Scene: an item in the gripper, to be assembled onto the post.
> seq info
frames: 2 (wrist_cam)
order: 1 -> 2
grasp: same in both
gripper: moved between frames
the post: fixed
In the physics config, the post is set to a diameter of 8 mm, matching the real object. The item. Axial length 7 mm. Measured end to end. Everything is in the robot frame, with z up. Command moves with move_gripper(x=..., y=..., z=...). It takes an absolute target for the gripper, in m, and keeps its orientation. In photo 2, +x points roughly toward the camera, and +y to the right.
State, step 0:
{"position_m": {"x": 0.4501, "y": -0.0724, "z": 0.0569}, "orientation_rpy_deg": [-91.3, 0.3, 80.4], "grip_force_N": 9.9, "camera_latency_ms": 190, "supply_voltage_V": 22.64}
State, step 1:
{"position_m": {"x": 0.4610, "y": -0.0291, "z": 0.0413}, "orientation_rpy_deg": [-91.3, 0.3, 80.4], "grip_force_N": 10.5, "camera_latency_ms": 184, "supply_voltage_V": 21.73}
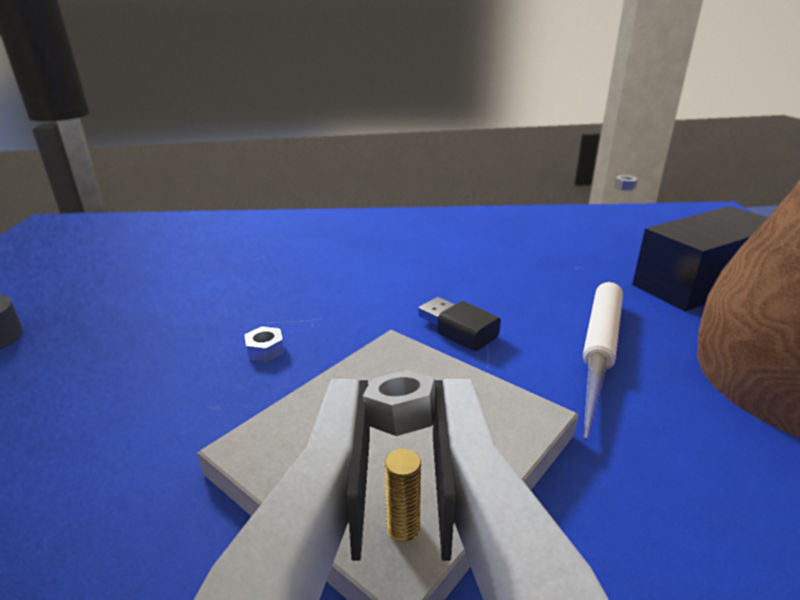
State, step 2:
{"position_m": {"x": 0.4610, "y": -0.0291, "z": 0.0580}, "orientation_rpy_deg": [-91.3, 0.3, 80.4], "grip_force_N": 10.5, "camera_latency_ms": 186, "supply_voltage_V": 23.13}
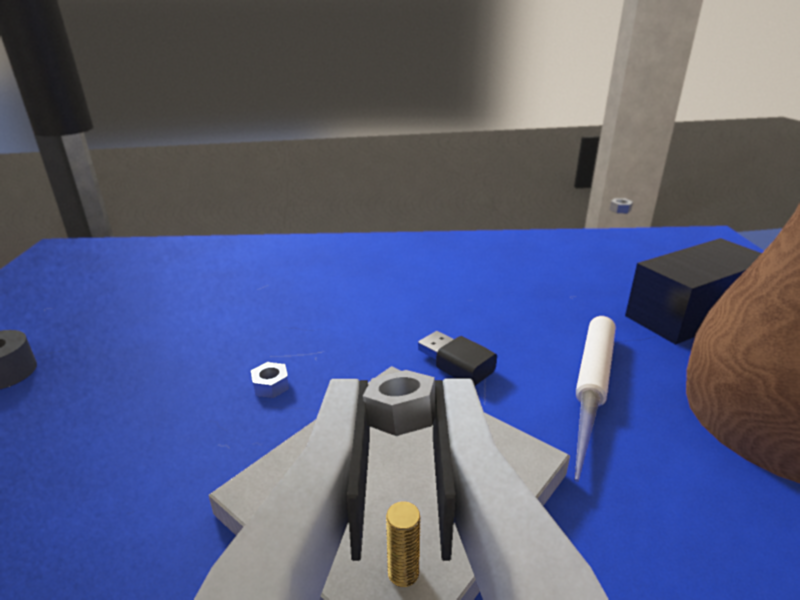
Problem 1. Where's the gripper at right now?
{"x": 0.4610, "y": -0.0291, "z": 0.0580}

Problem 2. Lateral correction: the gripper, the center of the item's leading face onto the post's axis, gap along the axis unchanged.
move_gripper(x=0.4598, y=-0.0290, z=0.0580)

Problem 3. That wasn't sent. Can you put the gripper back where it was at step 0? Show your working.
Now at {"x": 0.4610, "y": -0.0291, "z": 0.0580}
Move by {"x": -0.0109, "y": -0.0433, "z": -0.0011}
x: 0.4610 - 0.0109 = 0.4501
y: -0.0291 - 0.0433 = -0.0724
z: 0.0580 - 0.0011 = 0.0569
So: move_gripper(x=0.4501, y=-0.0724, z=0.0569)

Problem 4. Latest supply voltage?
23.13 V
